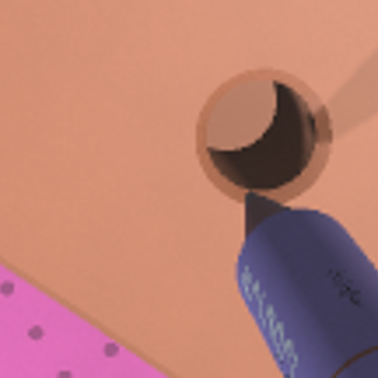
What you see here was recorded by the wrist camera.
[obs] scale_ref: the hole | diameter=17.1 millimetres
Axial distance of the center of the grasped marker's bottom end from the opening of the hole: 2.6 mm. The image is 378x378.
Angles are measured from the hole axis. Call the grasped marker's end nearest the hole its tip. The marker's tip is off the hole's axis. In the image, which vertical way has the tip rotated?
Up
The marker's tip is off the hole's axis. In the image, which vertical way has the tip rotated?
Up
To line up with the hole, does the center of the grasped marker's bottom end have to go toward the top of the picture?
yes
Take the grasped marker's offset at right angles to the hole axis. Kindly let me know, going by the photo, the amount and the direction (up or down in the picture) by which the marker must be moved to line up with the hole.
Up, 8.4 mm
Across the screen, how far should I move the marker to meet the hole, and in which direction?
2.0 mm to the right
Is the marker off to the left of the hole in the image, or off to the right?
It's off to the left.
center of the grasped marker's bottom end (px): (250, 196)
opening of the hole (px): (264, 138)
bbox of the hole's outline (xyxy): [208, 81, 319, 193]
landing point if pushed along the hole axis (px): (246, 192)
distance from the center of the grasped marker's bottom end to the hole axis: 8.6 mm
